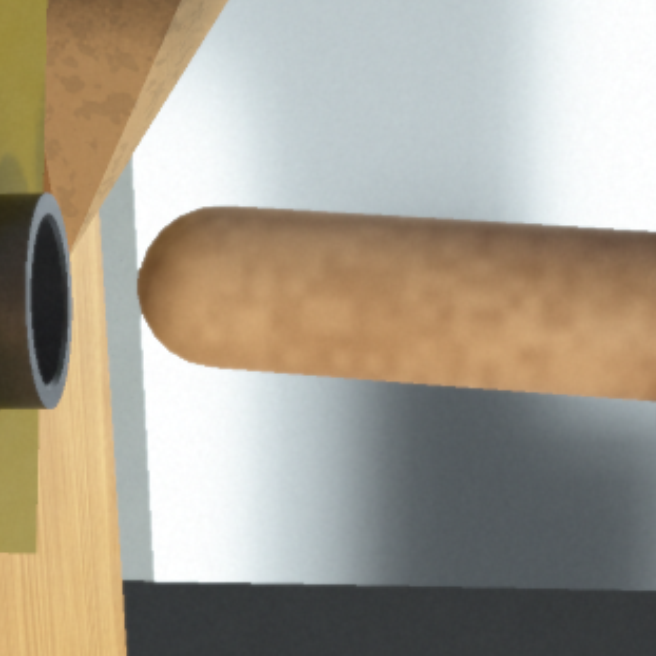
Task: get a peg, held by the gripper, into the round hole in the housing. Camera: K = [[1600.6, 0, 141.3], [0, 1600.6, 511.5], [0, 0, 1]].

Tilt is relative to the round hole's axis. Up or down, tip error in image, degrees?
Up 4°
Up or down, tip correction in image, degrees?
Down 4°
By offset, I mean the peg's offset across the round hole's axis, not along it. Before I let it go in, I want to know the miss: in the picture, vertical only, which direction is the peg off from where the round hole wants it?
Up
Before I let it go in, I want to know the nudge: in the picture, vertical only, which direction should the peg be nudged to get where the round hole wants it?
Down
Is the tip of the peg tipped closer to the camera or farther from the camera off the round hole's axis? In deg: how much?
farther, 1°
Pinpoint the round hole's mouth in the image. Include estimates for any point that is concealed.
(50, 302)
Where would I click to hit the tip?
(140, 282)
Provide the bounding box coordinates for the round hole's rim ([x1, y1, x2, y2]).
[31, 218, 67, 384]
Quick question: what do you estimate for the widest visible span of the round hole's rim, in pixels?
166 px
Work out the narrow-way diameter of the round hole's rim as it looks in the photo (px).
35 px
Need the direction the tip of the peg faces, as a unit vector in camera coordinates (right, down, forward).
[-0.98, -0.09, 0.16]
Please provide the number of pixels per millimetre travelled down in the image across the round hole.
10.4
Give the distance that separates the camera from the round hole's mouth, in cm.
15.6 cm
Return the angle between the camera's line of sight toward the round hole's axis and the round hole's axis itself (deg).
78°
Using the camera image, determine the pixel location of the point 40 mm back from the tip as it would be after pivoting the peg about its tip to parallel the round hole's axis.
(566, 277)
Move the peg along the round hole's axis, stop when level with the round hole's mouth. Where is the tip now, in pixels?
(53, 282)
